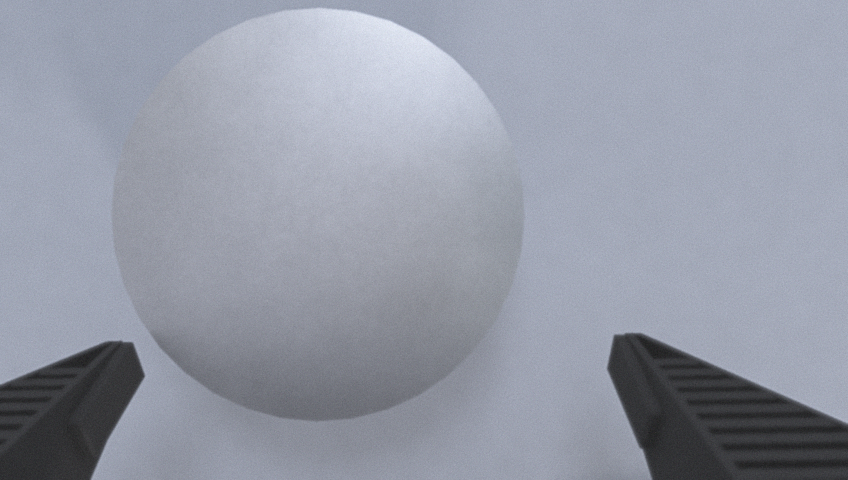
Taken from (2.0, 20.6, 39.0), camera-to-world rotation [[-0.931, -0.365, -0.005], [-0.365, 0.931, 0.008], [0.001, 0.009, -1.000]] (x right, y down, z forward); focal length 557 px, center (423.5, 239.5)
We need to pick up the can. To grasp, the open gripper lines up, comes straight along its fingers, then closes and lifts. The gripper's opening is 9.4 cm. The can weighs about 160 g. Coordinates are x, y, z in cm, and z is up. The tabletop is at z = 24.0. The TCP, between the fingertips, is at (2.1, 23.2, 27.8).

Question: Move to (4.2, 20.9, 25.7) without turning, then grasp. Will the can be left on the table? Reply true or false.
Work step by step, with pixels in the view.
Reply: Open fingertips: (135, 217) and (529, 211)
Their height above the table: 1.7 cm
Way in: clear.
The fingers overlap it by 2.4 cm from their tips.
Width at the pads: 8.4 cm
Once gripped, the pads press on it head-on.
Weight: about 160 g
Center of mass: (332, 218)
The pads can hold that.
Answer: false
